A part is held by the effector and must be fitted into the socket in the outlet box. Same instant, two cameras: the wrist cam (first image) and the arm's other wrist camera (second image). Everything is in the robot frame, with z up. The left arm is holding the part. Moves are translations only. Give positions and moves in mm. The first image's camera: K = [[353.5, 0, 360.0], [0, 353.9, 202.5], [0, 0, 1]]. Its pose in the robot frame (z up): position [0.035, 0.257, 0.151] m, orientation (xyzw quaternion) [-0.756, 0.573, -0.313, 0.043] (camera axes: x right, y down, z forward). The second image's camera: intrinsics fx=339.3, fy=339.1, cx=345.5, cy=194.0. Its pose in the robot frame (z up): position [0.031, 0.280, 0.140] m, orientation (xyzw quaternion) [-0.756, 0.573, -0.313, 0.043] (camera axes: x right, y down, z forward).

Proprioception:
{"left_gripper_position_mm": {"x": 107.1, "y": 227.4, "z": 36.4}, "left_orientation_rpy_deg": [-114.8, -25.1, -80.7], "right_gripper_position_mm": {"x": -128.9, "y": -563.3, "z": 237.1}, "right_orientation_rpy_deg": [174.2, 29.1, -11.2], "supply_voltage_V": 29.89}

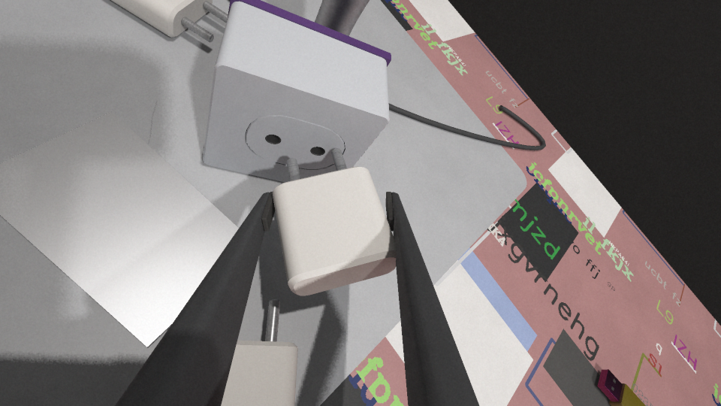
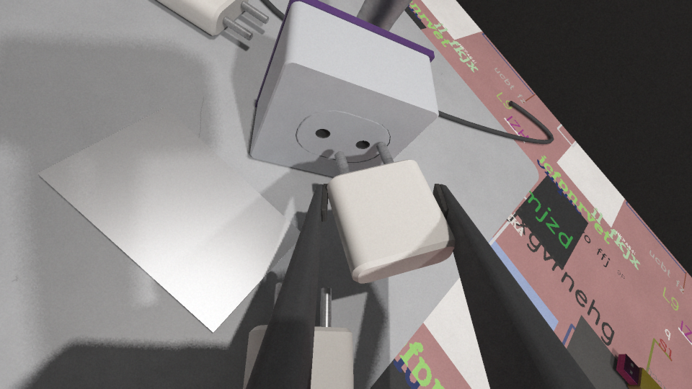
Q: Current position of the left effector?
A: {"x": 107.1, "y": 227.4, "z": 36.4}
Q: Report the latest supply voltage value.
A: 29.89 V
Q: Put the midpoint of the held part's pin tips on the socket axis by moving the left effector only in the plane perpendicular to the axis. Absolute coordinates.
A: {"x": 105.8, "y": 235.1, "z": 36.0}
